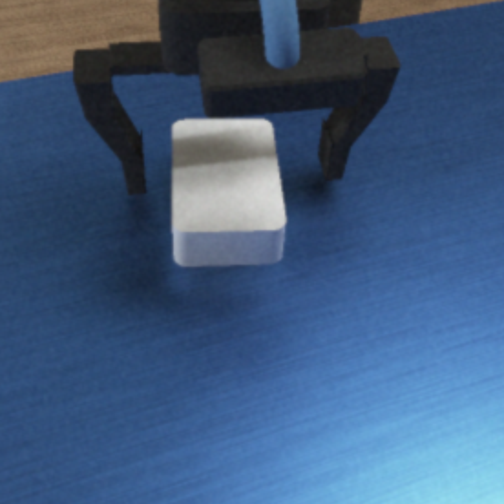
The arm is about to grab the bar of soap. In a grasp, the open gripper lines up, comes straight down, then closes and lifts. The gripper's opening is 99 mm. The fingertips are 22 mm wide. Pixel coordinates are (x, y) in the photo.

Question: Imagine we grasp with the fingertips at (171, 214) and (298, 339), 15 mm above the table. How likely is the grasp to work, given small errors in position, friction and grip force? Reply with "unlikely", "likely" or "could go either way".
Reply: unlikely
